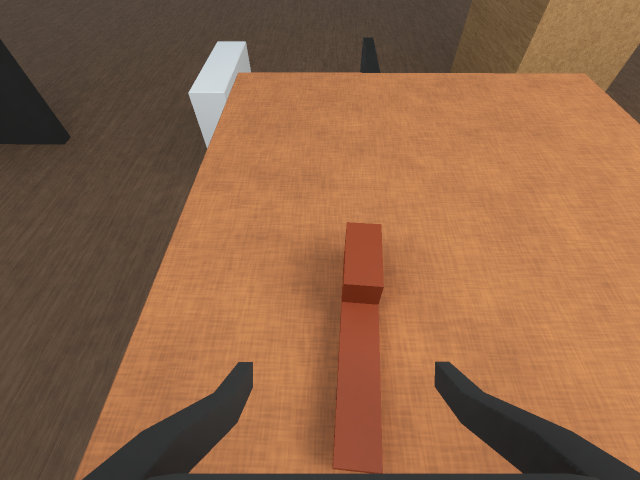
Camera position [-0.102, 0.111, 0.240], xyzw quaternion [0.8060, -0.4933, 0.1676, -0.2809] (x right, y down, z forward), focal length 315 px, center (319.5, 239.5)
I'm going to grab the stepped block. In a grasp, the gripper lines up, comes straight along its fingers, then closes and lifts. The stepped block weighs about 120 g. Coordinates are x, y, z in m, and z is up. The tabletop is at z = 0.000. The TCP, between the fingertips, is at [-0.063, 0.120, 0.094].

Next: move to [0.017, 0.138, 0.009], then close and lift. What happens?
It's held firmly, and lifts cleanly.

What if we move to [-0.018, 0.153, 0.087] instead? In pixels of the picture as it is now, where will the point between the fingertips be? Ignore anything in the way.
[323, 276]

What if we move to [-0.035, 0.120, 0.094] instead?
[367, 321]

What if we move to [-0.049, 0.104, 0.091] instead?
[389, 364]

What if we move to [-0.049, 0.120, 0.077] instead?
[353, 357]

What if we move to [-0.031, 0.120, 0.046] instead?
[361, 347]

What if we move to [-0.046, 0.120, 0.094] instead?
[358, 341]

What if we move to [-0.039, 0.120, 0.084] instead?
[362, 336]

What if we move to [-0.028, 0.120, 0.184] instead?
[413, 164]
